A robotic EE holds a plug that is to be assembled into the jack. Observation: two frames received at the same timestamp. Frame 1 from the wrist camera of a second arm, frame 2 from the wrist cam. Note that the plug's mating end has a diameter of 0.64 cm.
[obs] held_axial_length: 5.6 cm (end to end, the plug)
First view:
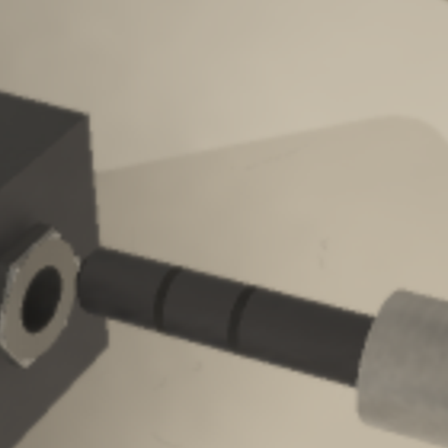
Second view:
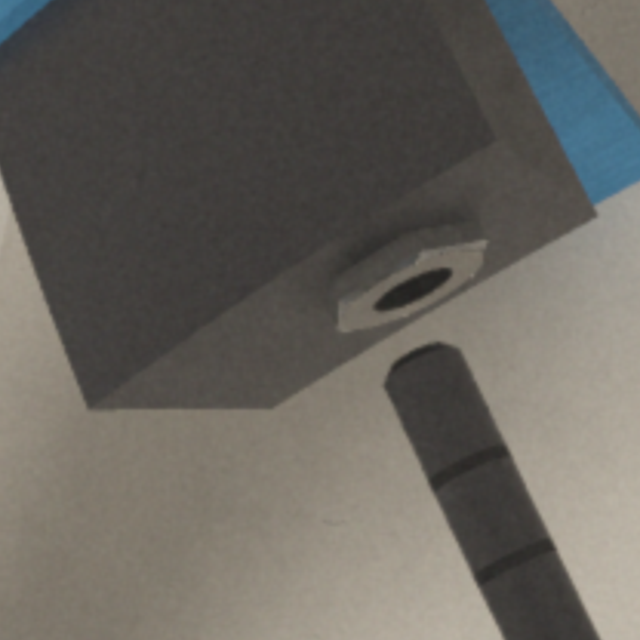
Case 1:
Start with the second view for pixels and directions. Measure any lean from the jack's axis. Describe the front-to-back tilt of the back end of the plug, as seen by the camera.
Leaning toward the camera
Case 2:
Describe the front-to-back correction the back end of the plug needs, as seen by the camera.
Leaning away from the camera
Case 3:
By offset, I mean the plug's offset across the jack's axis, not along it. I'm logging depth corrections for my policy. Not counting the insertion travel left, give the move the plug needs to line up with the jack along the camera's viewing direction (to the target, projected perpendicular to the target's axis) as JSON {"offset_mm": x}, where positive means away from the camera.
{"offset_mm": 4.7}
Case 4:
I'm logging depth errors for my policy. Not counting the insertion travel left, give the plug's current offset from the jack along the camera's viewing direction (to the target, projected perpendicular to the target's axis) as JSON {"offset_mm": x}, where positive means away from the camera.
{"offset_mm": -4.7}
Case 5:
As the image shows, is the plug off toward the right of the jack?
No
